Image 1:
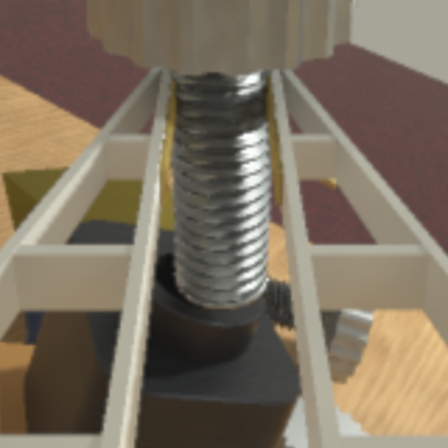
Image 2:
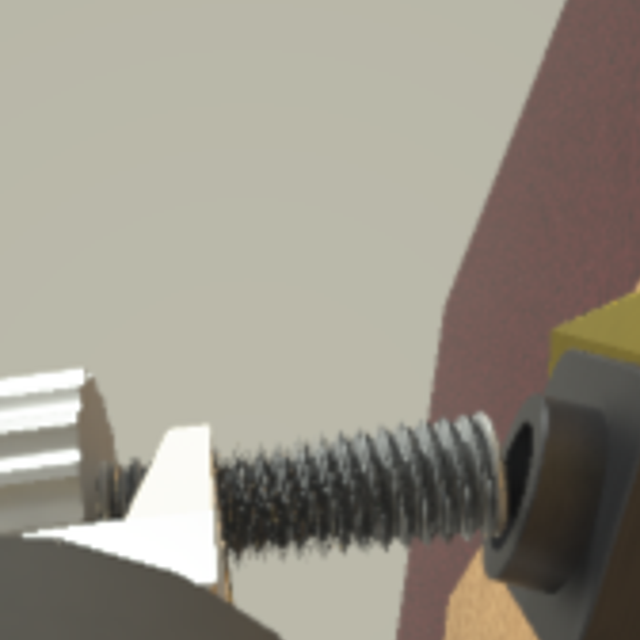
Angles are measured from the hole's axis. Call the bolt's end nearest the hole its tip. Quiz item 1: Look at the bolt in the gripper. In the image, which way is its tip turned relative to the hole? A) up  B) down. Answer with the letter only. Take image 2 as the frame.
A

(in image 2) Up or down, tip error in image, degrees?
Up 21°

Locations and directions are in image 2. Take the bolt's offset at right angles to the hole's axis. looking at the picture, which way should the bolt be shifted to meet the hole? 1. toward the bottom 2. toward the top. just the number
1

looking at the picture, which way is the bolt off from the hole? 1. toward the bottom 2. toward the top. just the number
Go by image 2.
2

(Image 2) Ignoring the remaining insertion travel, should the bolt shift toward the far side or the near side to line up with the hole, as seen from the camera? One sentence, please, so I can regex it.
It should shift toward the far side.

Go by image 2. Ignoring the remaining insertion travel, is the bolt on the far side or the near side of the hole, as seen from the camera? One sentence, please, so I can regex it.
It is on the near side.

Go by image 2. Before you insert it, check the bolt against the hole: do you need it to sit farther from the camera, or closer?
Farther
